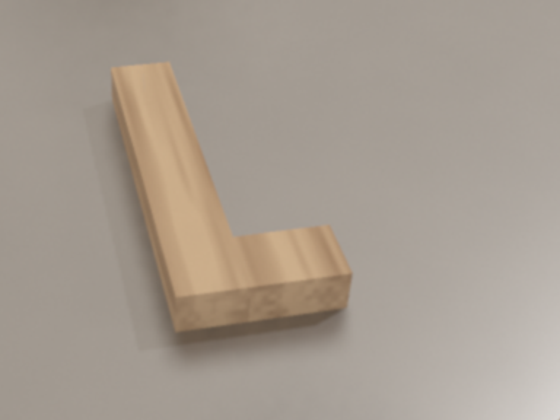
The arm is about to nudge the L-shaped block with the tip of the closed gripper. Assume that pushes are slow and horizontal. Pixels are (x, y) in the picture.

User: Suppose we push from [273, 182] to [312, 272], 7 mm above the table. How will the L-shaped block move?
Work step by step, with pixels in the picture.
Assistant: In the picture, it goes mostly down.
The center of mass is at [193, 197].
The push's line passes right of the center of mass.
Pushing down, right of the center of mass, turns it clockwise.
Answer: It slides, and turns clockwise by about 10° (seen from above).
